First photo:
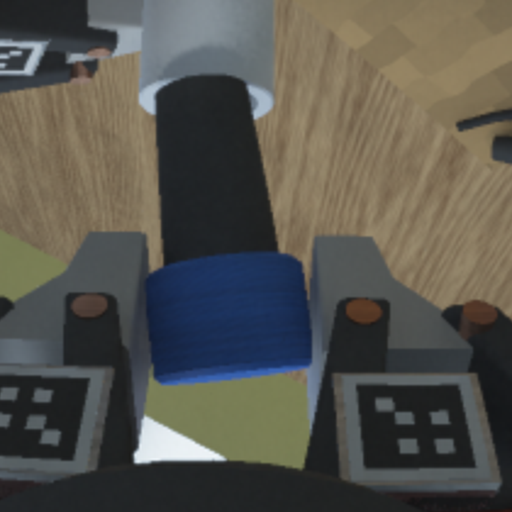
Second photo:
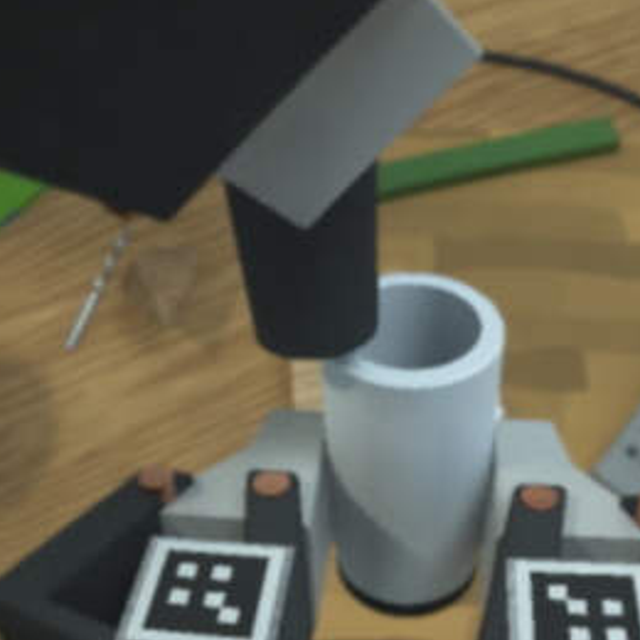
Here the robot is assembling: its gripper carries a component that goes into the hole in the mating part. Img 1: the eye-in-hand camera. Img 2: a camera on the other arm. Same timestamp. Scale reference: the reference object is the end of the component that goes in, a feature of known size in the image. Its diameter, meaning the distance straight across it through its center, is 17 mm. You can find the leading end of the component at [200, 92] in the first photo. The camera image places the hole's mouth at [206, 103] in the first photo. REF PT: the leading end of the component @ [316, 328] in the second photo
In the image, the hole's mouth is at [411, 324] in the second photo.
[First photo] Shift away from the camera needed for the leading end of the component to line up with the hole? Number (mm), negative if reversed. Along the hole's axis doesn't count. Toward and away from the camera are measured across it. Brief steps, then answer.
The first photo: tip at [200, 92], hole at [206, 103]
The second photo: tip at [316, 328], hole at [411, 324]
Let g be the gap along the axis, d the offset away from the first photo's camera, and s the offset to the right in the first photo
s ≈ -0.9 mm
In the first photo it looks -1.7 mm out along the axis: 0.93 g + 0.36 d = -1.7
In the second photo it looks -11.2 mm across the axis (right is positive): 0.95 d - 0.31 s = -11.2
Solving: g = 2.8 mm, d = -12.1 mm
Final answer: 12.1
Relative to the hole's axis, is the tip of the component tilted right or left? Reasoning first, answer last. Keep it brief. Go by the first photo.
Tip at [200, 92]
30 mm back along its center line: [224, 281]
If it were straight, that would be at [195, 282]
The difference has a component of 28.5 px right
At about 6.76 px/mm, that's 28.5 / 6.76 = 4.2 mm
Its back end leans asin(4.2 / 30) = 8° that way, so its tip points left
Final answer: left
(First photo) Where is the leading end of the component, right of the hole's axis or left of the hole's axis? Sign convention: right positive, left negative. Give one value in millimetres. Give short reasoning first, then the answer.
Tip at [200, 92], hole at [206, 103]
Gap along the axis ≈ 2.9 mm
Pushed straight in, it lands at [201, 76]
Its miss has a component of 5.7 px left
Scale that way ≈ 6.09 px/mm
Offset = 5.7 / 6.09 = 0.9 mm
Final answer: -0.9
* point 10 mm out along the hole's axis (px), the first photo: [204, 159]
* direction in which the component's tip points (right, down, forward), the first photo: [-0.11, -0.97, 0.20]
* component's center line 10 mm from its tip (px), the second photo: [308, 252]
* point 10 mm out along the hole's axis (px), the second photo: [411, 256]
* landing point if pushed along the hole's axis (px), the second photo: [318, 346]
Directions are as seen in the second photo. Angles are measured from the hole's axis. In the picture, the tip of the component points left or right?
right
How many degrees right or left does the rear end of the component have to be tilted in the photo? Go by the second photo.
2° right.
